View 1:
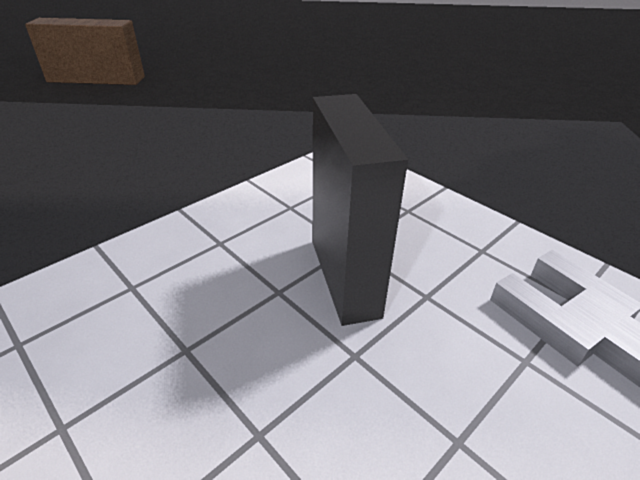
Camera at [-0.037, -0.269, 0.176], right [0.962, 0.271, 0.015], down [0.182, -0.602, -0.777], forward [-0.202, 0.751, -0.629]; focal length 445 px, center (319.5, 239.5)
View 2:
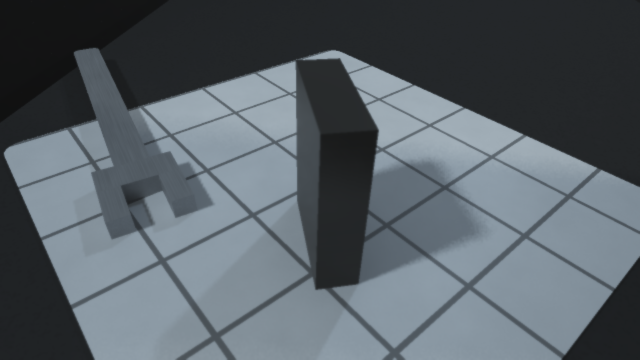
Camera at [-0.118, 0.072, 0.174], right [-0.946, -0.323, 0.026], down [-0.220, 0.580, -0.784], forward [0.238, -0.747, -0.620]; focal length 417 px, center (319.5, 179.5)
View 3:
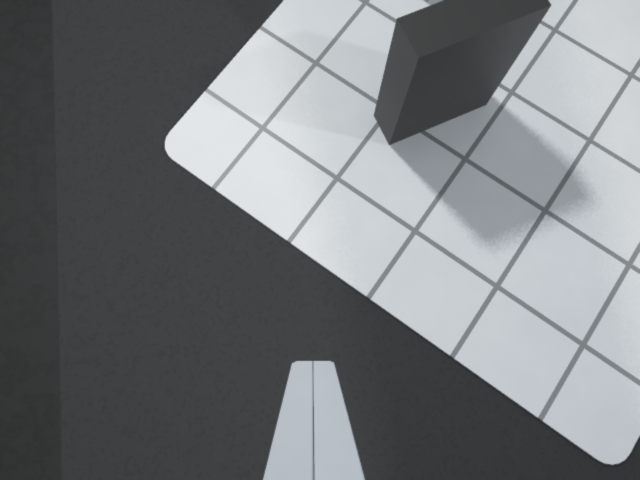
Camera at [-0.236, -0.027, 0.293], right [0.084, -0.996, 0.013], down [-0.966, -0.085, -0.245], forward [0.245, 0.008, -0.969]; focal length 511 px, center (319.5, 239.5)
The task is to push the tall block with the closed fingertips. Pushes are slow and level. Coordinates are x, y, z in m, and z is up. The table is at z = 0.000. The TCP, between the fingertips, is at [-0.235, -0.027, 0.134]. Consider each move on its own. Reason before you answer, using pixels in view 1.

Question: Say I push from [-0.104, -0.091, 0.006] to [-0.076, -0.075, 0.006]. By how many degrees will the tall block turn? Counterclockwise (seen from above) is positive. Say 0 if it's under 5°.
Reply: Center of mass: [348, 210]
Path: [287, 261] to [341, 253]
Looking along the push, its line passes 0.013 m left of the center of mass.
Pushing on the left turns it clockwise.
Answer: -21

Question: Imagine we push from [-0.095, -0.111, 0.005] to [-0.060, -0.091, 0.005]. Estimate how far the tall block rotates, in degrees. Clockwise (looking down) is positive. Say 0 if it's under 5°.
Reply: Center of mass: [348, 210]
Path: [289, 290] to [362, 279]
Looking along the push, its line passes 0.009 m right of the center of mass.
Pushing on the right turns it counterclockwise.
Answer: -30
